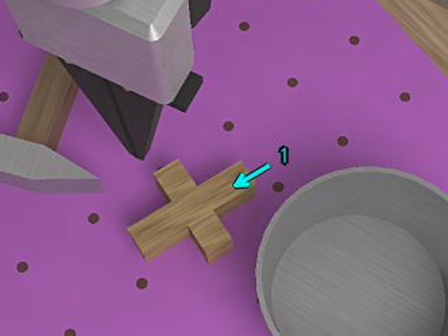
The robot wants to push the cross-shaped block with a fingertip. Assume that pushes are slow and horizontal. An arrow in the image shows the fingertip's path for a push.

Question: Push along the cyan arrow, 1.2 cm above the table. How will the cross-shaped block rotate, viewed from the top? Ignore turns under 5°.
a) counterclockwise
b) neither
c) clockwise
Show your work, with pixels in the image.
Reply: The push goes from (268, 165) to (235, 185).
In the image, it goes mostly left.
The center of mass is at (193, 211).
The push's line passes through the center of mass.
Pushing left, through the center of mass, slides it with almost no turn.
Answer: b
